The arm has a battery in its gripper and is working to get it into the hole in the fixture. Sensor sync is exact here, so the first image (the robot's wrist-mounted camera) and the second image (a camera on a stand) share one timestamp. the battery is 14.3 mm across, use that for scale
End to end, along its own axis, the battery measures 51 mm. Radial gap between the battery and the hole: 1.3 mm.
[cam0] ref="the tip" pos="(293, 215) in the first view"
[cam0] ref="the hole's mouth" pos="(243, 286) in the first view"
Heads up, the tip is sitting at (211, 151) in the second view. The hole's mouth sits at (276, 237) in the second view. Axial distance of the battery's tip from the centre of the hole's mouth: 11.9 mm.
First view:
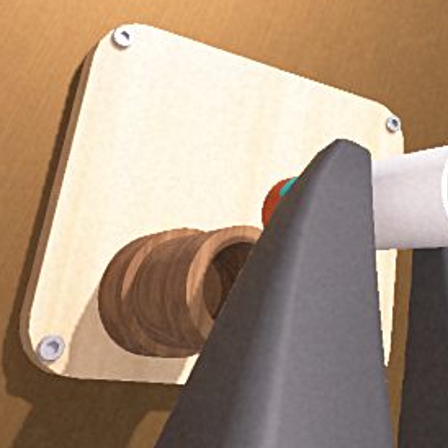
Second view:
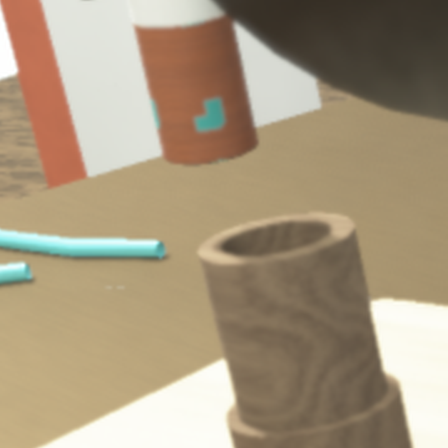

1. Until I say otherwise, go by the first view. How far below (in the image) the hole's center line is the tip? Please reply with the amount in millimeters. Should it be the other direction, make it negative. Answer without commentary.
-11.8
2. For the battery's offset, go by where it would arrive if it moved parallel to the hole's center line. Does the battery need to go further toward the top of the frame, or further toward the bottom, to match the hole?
Further toward the bottom
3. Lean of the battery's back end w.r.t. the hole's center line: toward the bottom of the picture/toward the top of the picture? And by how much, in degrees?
2° down
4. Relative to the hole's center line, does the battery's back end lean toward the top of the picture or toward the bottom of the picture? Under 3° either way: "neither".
neither
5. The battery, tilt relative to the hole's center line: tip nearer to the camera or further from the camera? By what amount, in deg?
1° further
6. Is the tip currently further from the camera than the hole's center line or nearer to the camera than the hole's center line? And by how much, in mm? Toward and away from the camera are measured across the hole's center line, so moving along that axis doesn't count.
5.4 mm further
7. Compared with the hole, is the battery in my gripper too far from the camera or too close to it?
It's too far from the camera.
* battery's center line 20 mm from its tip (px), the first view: (355, 207)
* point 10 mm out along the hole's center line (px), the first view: (269, 284)
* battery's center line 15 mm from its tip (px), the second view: (190, 54)
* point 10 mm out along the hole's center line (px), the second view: (262, 173)
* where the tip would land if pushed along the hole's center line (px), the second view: (229, 226)
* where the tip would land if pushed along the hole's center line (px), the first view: (262, 222)
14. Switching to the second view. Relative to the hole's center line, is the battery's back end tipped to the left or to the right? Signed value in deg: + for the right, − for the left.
1
